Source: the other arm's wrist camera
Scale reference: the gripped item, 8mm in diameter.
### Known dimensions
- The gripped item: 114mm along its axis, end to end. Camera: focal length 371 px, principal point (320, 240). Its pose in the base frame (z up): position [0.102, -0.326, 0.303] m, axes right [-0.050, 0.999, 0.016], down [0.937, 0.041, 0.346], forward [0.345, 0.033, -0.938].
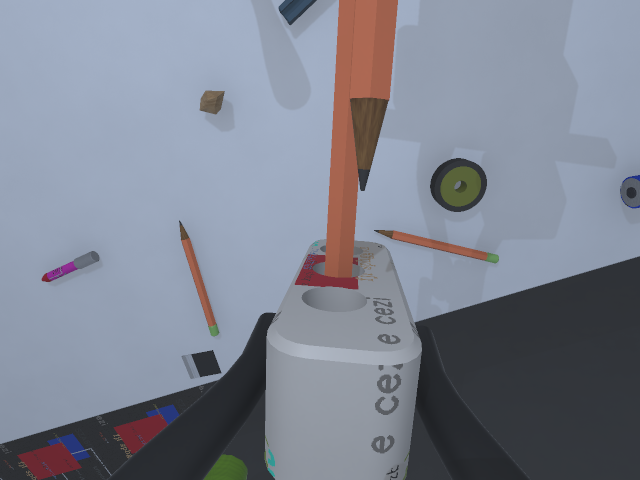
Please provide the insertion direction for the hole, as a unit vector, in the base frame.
[0.99, 0.00, 0.12]
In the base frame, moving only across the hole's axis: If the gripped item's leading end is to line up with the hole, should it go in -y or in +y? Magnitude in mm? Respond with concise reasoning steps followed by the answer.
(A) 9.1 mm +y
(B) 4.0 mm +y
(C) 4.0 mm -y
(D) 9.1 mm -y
Move right ≈ -4.1 mm, along [-0.01, 0.99, 0.11]
Move away from the camera ≈ 0.8 mm, along [0.12, 0.11, -0.99]
y: -4.1 × 0.99 + 0.8 × 0.11 = -4.0 mm
So: C
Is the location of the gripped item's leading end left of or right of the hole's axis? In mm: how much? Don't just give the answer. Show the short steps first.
Leading end at (362, 190), hole at (334, 298)
Gap along the axis ≈ 22.4 mm
Pushed straight in, it lands at (354, 301)
Its miss has a component of 20.1 px right
Scale that way ≈ 4.91 px/mm
Offset = 20.1 / 4.91 = 4.1 mm
So: Right, 4.1 mm
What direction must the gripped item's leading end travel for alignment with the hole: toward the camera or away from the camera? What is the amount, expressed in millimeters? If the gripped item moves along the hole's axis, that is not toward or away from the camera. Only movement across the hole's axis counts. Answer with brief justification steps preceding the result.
Leading end at (362, 190), hole at (334, 298)
Gap along the axis ≈ 22.4 mm
Pushed straight in, it lands at (354, 301)
Its miss has a component of 1.4 px toward the camera
Scale that way ≈ 1.87 px/mm
Offset = 1.4 / 1.87 = 0.7 mm
So: Away, 0.7 mm
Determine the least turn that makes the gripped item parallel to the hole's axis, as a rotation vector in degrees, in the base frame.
[0, 0, 0]
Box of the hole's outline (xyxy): [301, 286, 366, 312]
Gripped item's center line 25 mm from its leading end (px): (373, 46)
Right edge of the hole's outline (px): (367, 300)
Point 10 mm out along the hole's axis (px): (337, 251)
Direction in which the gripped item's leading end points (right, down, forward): [-0.05, 0.97, 0.23]
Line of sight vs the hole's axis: 68°
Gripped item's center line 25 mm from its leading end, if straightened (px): (373, 46)
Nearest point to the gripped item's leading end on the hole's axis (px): (340, 189)
